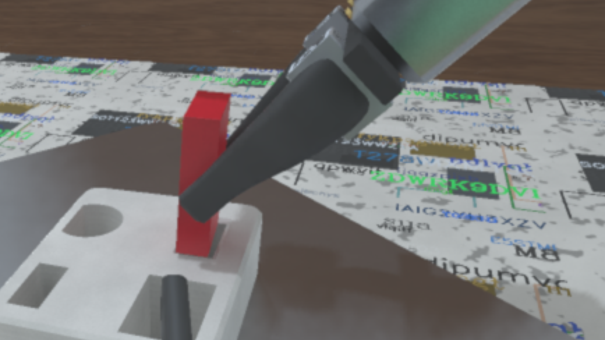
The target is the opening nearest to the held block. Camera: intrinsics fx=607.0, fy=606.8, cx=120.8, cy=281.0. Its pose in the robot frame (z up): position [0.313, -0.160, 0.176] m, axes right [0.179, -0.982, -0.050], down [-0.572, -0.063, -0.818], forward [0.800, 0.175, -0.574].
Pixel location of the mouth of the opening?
[203, 235]
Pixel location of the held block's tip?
[197, 236]
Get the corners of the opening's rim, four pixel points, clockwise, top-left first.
[195, 216], [227, 220], [211, 256], [178, 251]
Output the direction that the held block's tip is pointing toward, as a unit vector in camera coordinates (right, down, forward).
[0.00, 0.81, 0.58]
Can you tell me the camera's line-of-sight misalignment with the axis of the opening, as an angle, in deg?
59.2°
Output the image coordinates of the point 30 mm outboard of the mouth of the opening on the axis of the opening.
[205, 174]
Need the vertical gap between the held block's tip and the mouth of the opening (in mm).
2.4 mm
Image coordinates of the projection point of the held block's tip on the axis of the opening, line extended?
[203, 230]
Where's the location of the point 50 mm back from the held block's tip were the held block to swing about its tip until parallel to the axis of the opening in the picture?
[200, 127]
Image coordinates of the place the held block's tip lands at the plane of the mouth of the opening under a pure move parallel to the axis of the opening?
[197, 241]
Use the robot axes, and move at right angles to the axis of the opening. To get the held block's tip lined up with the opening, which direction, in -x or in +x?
+x
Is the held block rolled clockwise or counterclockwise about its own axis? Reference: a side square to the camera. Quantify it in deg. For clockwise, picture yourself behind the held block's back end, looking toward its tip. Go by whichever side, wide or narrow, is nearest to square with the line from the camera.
Clockwise, 7.4°
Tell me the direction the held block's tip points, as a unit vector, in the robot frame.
[0.00, 0.05, -1.00]
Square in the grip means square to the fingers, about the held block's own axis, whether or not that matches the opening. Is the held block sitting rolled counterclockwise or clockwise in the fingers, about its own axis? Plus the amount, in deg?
Counterclockwise, 3.4°
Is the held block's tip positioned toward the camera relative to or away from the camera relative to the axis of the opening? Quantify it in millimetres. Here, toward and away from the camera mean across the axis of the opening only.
Toward, 5.4 mm
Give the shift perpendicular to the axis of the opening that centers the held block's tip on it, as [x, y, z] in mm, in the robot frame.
[5.5, -2.3, 0.0]
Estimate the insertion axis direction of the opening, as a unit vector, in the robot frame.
[0.00, 0.00, -1.00]
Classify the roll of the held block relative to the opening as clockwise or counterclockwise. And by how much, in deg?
Counterclockwise, 4.1°
